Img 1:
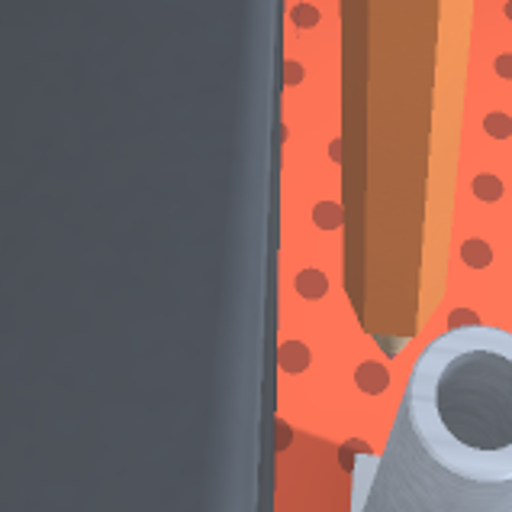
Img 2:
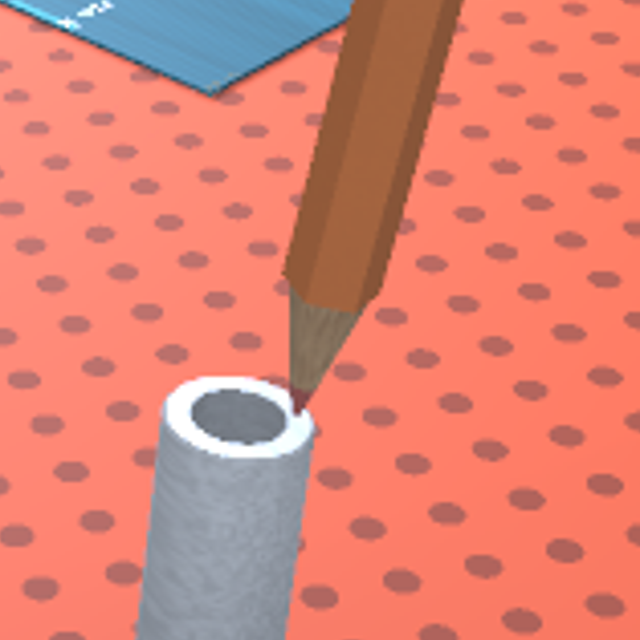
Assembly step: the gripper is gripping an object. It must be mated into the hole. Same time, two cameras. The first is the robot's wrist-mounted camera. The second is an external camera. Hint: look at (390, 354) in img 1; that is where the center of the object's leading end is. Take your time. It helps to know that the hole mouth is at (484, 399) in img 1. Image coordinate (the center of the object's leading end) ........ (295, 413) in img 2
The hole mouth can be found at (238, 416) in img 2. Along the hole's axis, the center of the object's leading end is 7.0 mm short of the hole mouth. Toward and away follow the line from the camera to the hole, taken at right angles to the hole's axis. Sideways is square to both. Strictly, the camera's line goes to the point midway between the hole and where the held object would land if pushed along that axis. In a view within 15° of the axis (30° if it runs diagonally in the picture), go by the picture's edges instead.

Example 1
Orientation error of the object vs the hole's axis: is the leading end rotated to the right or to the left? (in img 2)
Left
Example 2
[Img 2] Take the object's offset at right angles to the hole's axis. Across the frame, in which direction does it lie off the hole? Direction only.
right
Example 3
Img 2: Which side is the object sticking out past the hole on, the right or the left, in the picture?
right
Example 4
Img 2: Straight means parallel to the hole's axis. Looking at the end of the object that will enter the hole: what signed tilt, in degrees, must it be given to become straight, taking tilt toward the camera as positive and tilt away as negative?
3.9°
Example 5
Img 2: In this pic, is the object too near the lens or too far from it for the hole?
Too near
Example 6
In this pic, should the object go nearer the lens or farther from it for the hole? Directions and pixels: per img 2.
Farther
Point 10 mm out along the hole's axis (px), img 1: (502, 358)
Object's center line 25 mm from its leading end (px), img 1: (395, 244)
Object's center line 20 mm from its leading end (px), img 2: (343, 239)
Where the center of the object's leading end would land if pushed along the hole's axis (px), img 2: (286, 475)
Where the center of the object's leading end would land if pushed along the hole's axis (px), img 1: (381, 383)
